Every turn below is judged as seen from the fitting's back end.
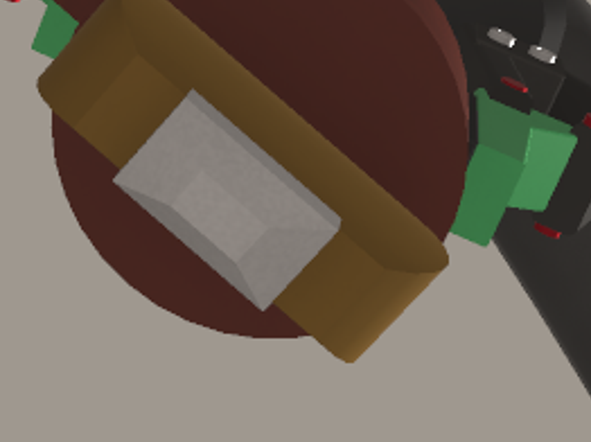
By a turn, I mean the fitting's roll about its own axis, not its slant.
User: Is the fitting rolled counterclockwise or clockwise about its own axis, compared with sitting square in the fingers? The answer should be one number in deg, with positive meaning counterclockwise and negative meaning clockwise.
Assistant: 18
